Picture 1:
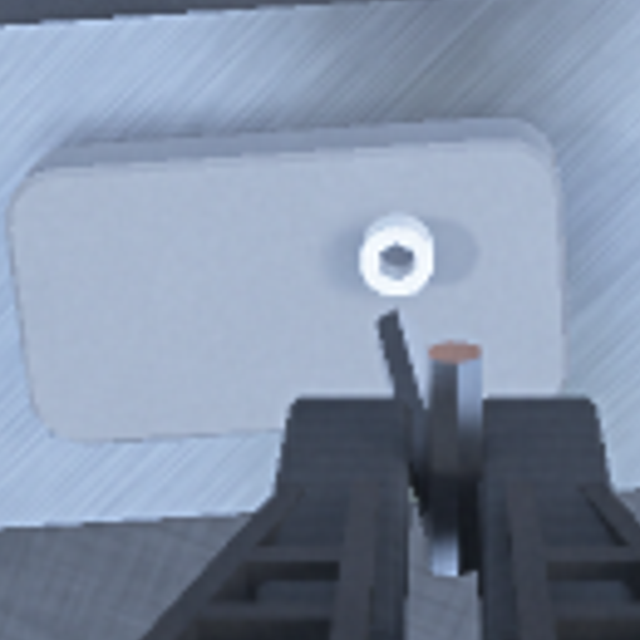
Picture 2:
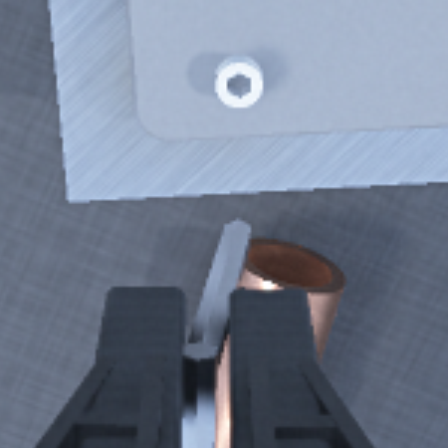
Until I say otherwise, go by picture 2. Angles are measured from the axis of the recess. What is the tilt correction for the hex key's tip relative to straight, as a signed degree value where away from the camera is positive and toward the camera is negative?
-3°

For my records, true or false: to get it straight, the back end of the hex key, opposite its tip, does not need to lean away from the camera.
False

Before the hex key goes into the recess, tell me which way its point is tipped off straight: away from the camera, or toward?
Away

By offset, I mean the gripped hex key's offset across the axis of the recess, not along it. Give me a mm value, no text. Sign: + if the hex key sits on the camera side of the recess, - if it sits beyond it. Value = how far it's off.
-7

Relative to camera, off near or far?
Far

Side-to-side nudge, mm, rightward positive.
1 mm

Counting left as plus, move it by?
-1 mm

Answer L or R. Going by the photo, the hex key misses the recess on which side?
L

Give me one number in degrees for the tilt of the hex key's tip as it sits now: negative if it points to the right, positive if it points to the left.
-7°
